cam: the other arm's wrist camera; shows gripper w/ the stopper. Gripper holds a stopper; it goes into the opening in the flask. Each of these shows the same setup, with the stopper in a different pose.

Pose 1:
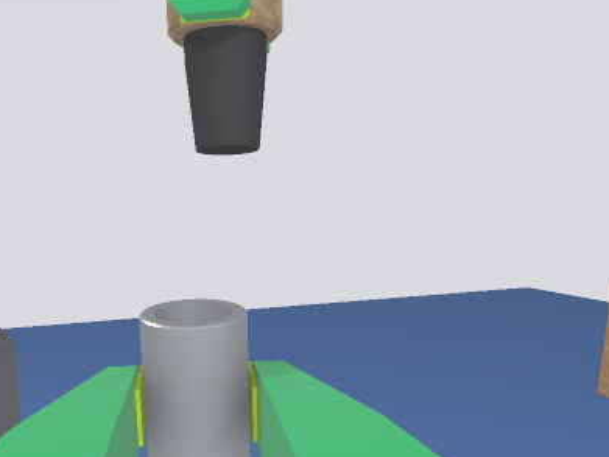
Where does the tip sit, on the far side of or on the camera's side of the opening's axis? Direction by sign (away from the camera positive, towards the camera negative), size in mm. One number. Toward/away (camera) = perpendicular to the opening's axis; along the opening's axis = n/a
-0.7
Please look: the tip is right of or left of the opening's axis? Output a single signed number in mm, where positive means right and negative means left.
7.5
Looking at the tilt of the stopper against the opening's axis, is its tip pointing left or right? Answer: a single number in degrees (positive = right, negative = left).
0
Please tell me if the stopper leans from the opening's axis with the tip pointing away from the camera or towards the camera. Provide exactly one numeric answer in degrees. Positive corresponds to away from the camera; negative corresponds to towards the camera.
-13
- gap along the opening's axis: 30.3 mm

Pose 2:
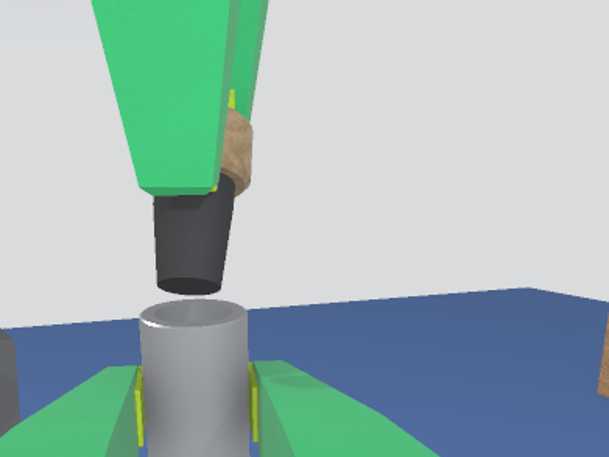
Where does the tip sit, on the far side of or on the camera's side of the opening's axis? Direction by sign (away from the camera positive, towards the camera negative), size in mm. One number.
-12.0
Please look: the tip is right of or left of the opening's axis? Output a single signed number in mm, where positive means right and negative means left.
-0.6
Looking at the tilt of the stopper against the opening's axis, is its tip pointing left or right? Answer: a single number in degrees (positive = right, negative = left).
-5
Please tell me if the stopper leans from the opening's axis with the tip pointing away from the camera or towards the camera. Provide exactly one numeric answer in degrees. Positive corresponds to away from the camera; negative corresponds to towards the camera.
-30
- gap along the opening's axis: 8.0 mm

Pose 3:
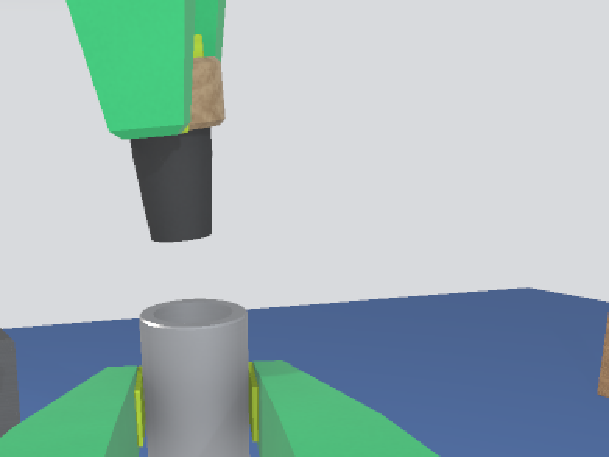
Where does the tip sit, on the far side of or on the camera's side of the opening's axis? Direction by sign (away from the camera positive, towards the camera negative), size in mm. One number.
0.6
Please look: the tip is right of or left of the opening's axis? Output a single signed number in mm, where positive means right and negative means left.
-1.6
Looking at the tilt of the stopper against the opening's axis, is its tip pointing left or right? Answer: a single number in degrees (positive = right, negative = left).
4
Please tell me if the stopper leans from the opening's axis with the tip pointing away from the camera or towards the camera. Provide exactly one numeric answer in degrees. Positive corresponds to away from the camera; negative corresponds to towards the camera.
-1
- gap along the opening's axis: 14.8 mm
